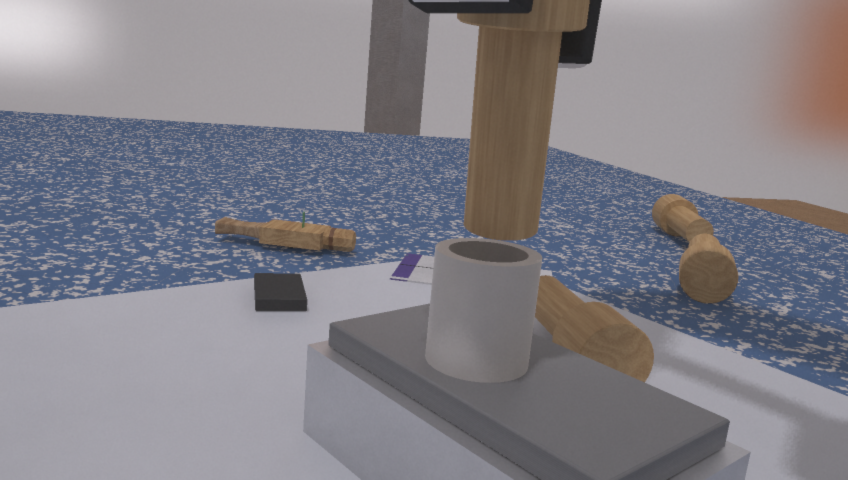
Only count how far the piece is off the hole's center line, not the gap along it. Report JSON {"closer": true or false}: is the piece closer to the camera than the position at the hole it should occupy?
{"closer": false}

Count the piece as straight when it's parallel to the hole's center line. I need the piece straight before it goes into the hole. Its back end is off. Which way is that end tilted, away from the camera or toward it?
Toward the camera.

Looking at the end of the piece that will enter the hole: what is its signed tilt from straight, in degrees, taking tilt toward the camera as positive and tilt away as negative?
-9°

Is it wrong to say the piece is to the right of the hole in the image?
No

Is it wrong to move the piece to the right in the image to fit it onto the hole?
Yes

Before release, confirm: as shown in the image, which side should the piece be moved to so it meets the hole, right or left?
Left
